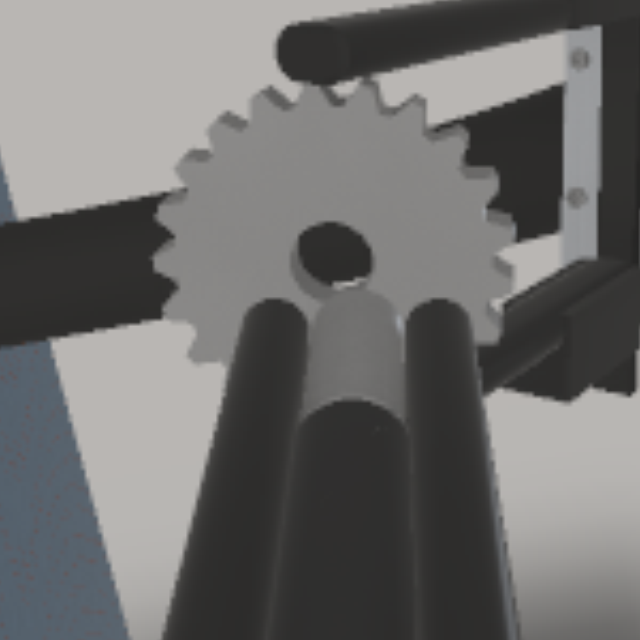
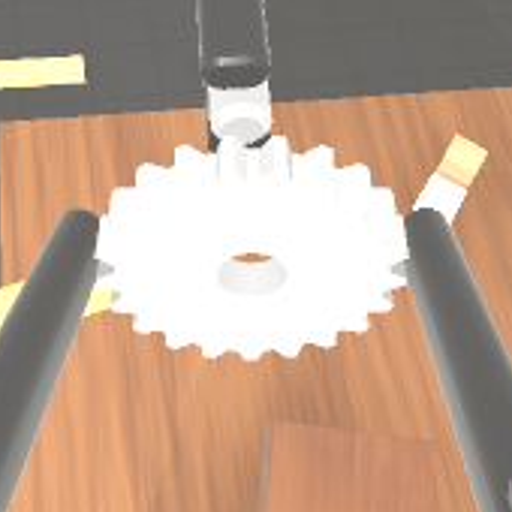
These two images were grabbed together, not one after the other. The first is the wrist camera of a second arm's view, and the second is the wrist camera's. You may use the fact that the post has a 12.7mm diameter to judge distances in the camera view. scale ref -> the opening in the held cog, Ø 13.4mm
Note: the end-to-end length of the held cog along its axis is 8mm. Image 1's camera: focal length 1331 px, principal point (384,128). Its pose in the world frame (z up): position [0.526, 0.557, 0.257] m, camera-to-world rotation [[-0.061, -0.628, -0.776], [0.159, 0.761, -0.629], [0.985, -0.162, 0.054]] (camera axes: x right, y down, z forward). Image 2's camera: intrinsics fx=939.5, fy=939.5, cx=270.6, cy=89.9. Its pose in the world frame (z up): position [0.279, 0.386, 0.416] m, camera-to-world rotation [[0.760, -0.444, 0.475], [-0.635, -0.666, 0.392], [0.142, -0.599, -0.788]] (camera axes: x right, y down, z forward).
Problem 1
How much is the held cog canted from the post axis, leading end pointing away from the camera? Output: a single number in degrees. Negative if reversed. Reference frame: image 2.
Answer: 5

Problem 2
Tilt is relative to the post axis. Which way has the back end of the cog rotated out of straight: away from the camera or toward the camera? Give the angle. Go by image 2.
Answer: Toward the camera, 5°

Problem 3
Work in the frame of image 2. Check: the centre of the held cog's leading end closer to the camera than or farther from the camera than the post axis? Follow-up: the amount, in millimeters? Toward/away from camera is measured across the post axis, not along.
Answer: Farther, 4.6 mm

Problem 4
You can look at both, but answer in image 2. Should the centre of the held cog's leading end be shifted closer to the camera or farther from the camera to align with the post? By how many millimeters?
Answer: Closer, 4.6 mm

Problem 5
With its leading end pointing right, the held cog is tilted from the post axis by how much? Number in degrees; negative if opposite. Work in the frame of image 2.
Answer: 3
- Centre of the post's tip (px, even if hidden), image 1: (357,325)
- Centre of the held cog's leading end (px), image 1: (331,262)
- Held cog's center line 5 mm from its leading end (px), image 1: (335,253)
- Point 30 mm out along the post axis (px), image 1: (361,250)
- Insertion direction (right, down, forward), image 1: [0.00, 0.26, -0.96]
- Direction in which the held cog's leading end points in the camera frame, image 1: [-0.09, 0.20, -0.97]
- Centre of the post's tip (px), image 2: (241,131)
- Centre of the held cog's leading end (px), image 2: (252,241)
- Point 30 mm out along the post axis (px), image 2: (252,256)
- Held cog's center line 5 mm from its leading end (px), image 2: (252,262)
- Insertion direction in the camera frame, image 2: [-0.08, -0.74, 0.67]
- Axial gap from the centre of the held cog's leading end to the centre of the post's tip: 23.7 mm
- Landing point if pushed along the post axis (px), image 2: (244,145)
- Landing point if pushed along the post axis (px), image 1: (325,323)
